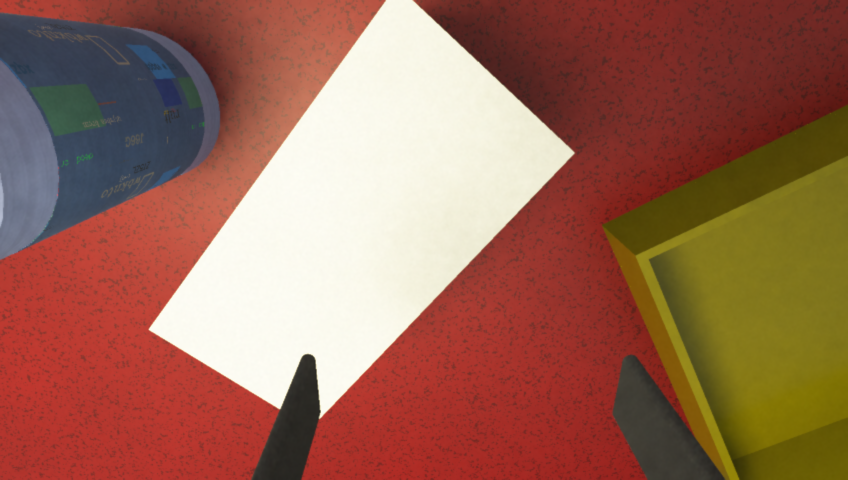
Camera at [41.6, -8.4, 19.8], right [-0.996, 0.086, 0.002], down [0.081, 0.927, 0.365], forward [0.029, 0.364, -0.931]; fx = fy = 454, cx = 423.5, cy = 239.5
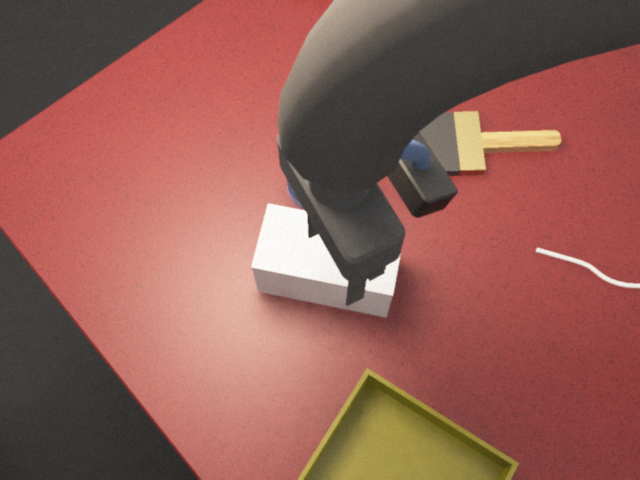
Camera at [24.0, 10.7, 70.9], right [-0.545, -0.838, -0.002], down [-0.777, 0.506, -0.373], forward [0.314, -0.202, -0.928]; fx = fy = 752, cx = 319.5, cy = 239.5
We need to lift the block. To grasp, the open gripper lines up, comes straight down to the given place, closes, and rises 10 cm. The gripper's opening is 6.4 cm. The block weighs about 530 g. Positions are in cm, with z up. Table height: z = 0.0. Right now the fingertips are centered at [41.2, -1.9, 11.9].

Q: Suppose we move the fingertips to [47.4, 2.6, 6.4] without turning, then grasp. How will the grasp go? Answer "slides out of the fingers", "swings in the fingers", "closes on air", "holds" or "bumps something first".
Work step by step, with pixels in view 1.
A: Open fingertips: [205, 396] and [379, 396]
Their height above the table: 6.4 cm
Way in: clear.
The fingers overlap it by 0.7 cm from their tips.
They meet a corner or a slope.
That's too steep for friction to hold.
Answer: slides out of the fingers

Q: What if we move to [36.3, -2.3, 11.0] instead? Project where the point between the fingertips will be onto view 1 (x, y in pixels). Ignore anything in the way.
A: [680, 330]

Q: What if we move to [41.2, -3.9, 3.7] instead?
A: [444, 193]

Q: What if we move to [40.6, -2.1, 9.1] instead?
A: [479, 310]
